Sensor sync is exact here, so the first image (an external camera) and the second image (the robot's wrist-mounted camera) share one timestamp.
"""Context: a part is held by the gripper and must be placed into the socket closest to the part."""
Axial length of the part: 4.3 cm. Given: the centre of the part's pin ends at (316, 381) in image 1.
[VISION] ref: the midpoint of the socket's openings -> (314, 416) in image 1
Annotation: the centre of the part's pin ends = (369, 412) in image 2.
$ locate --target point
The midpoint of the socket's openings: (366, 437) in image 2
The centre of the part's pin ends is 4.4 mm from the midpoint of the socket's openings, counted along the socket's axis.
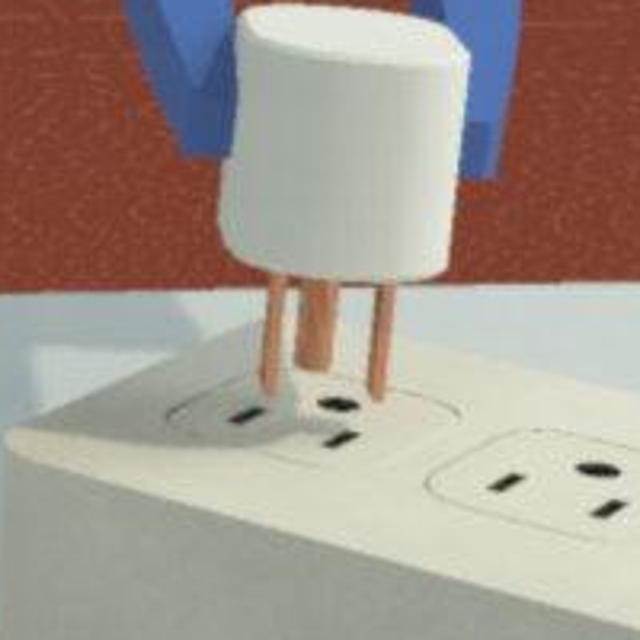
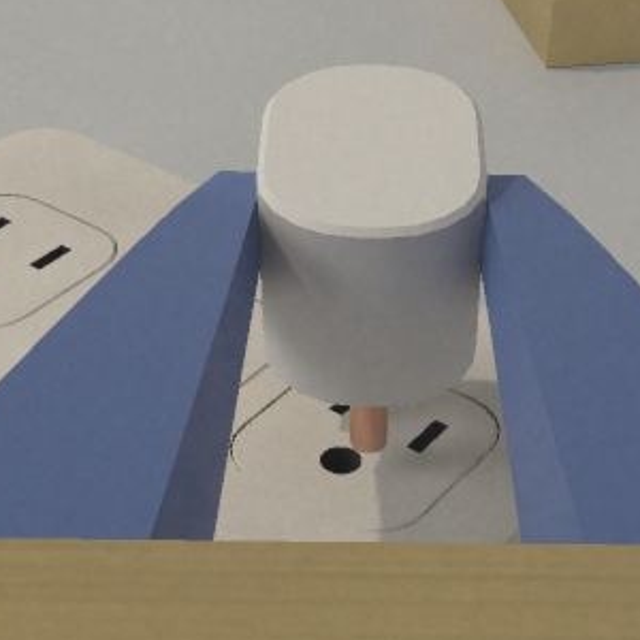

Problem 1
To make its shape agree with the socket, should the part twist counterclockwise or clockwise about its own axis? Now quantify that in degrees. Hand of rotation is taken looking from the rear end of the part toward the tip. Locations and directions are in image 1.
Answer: clockwise, 35°
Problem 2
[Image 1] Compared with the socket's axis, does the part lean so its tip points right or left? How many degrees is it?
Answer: left, 1°
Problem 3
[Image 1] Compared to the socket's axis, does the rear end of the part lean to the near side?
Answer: no
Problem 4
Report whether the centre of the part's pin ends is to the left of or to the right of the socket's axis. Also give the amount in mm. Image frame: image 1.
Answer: left, 0.2 mm
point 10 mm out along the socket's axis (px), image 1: (320, 337)
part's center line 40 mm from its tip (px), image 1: (350, 51)
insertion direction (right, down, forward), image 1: [-0.05, 0.96, 0.28]
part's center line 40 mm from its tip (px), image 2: (372, 158)
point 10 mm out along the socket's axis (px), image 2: (369, 377)
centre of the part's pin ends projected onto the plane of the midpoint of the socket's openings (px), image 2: (367, 437)
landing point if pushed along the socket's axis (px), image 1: (313, 416)
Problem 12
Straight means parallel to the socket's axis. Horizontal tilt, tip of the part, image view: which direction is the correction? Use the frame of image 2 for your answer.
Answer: Left
